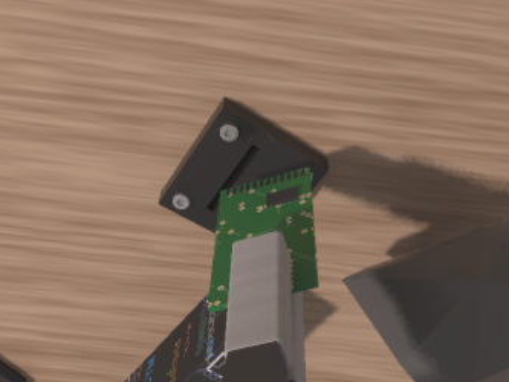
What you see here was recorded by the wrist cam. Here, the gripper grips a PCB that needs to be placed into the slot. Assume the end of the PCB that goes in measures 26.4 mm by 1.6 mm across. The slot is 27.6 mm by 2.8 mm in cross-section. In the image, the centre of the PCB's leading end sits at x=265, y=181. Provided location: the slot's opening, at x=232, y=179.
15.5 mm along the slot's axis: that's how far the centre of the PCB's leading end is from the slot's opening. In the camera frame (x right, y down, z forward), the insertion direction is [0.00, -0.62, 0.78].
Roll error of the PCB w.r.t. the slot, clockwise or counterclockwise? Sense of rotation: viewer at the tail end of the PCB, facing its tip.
Clockwise

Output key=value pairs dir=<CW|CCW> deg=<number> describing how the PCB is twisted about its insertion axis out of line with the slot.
dir=CW deg=39

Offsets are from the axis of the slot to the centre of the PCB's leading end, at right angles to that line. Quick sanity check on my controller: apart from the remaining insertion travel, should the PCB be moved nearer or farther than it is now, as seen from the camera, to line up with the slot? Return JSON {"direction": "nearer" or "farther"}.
{"direction": "farther"}

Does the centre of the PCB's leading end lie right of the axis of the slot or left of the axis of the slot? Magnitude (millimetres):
Right, 9.8 mm

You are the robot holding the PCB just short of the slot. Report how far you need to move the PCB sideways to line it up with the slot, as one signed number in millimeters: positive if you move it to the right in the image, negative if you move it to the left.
-9.8 mm

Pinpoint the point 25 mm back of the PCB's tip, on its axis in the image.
x=263, y=232

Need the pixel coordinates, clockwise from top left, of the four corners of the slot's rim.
x=252, y=144, x=260, y=148, x=213, y=212, x=205, y=208

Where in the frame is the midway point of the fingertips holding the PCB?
x=268, y=265

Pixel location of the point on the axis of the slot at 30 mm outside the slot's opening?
x=226, y=236

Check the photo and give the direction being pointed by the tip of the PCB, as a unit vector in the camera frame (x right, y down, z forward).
[0.00, -0.62, 0.78]

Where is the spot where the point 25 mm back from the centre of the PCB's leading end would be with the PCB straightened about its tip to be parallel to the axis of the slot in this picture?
x=263, y=232
